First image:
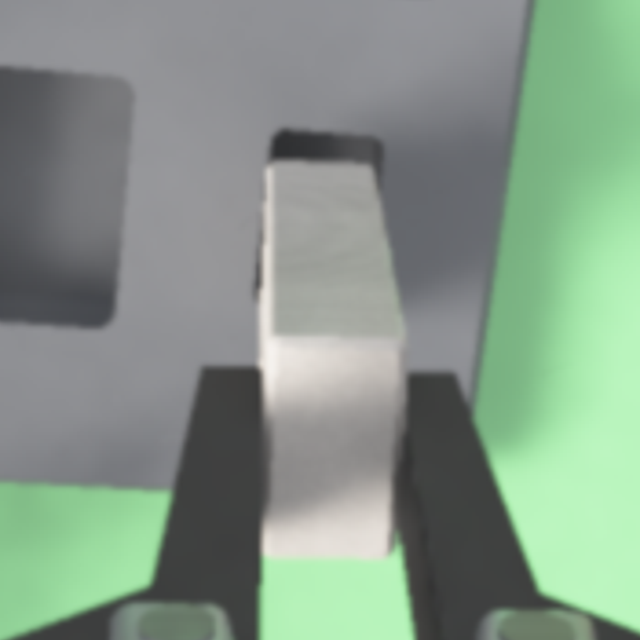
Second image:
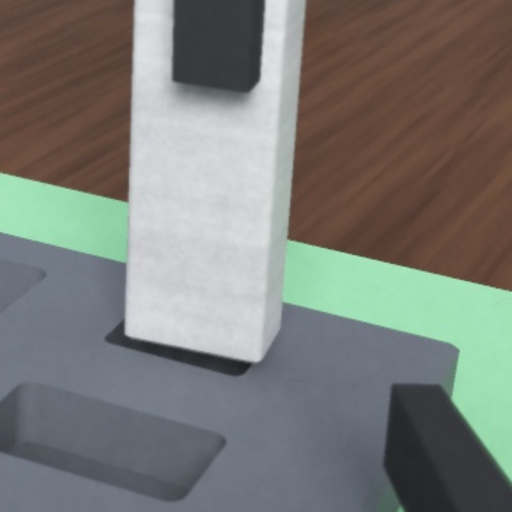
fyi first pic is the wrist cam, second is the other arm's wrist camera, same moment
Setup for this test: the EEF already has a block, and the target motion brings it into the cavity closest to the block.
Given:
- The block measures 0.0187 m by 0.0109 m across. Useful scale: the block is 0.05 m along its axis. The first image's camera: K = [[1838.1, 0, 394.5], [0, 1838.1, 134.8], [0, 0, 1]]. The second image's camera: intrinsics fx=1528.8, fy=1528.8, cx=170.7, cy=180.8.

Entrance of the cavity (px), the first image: (318, 222)
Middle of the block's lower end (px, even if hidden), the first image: (316, 247)
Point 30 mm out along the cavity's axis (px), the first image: (342, 335)
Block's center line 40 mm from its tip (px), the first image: (328, 402)
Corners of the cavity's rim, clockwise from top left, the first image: (271, 127), (386, 137), (363, 313), (252, 305)
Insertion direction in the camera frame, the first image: [-0.11, -0.29, 0.95]
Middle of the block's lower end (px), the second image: (202, 334)
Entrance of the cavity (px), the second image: (186, 341)
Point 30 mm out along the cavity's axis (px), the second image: (206, 128)
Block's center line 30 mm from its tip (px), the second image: (214, 122)
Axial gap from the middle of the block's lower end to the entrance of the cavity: 1.6 mm
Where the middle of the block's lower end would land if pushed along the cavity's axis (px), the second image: (201, 345)
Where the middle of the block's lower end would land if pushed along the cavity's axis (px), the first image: (315, 241)

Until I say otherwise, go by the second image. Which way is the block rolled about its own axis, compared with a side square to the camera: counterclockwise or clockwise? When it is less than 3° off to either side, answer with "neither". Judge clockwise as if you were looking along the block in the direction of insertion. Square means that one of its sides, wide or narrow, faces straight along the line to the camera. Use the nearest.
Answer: Clockwise

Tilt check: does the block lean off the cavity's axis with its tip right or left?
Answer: Right

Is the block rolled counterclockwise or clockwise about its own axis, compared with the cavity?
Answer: Counterclockwise

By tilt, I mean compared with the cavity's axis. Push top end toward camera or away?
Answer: away

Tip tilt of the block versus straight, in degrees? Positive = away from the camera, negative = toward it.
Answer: +2°

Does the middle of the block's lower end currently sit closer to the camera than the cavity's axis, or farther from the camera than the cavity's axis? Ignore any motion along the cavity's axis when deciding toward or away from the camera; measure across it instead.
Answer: Closer

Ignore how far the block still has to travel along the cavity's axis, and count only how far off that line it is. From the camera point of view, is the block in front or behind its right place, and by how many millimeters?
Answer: In front, 0.8 mm

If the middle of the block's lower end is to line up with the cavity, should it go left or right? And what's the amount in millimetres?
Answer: Left, 2.0 mm

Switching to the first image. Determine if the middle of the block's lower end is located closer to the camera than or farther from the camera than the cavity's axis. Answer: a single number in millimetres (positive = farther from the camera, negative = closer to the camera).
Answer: 2.0
